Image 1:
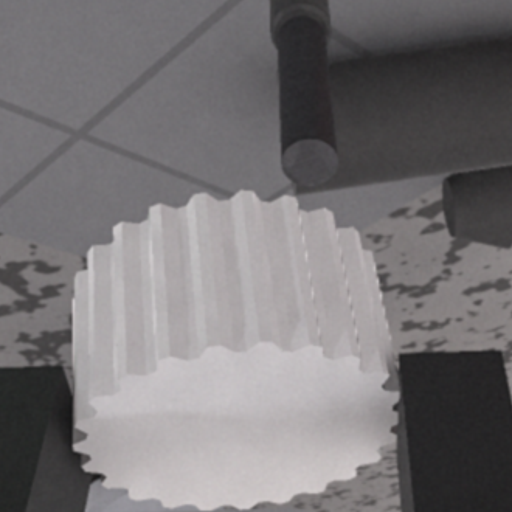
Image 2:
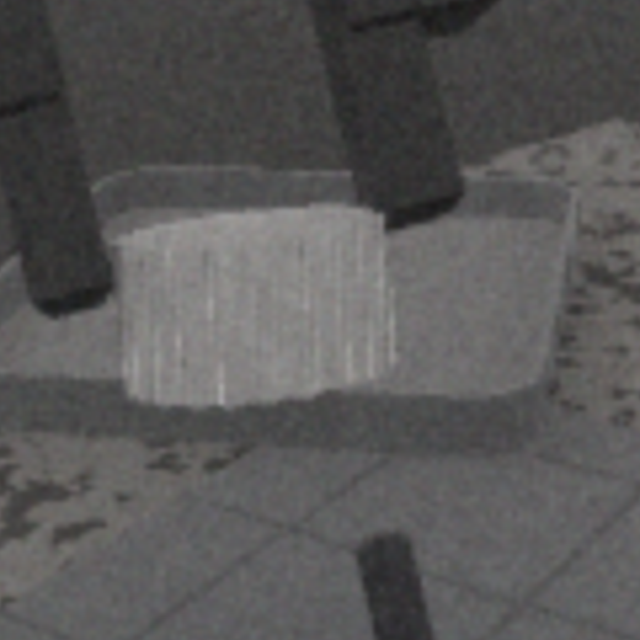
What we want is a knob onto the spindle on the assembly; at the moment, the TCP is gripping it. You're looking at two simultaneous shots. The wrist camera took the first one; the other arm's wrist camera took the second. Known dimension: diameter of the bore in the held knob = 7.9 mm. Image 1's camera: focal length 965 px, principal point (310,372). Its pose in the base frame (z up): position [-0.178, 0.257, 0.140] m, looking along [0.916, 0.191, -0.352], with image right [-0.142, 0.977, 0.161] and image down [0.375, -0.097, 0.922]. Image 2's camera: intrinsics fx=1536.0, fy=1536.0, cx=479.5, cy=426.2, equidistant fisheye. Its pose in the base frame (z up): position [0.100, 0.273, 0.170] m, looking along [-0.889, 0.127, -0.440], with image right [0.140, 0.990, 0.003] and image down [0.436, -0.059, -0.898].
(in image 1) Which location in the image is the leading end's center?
(227,296)
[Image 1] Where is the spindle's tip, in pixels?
(310,169)
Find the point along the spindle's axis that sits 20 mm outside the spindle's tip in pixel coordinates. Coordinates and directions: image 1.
(316,272)
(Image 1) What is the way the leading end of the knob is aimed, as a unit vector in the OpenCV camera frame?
[-0.13, -0.83, 0.54]
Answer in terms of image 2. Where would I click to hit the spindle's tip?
(381,535)
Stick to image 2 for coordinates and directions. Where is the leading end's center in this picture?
(261,372)
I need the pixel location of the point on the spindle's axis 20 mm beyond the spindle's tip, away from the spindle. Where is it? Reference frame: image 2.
(347,384)
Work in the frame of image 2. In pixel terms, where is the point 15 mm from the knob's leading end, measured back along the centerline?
(248,255)
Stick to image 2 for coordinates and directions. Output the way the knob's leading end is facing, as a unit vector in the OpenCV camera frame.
[0.08, 0.96, 0.26]
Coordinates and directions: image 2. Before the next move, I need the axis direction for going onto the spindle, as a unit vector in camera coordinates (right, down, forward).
[0.20, 0.97, 0.14]
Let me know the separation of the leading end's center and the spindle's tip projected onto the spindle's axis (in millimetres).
24 mm
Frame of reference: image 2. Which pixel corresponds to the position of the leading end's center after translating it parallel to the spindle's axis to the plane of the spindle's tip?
(302,553)
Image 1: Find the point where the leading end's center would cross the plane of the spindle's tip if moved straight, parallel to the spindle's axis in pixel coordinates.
(230,170)
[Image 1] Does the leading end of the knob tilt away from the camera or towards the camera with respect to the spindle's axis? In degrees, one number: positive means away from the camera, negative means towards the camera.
-8
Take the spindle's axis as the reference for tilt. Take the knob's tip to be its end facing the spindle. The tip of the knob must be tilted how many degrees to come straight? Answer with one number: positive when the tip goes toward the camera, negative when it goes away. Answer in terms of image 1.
-8°
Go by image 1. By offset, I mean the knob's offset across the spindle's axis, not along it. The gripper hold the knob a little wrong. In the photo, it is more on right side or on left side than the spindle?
Left side
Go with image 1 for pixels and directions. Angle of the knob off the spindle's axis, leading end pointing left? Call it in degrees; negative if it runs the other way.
5
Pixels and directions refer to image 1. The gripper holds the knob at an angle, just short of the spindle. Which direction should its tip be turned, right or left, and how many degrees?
Right, 5 degrees
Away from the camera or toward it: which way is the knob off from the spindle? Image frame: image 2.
toward
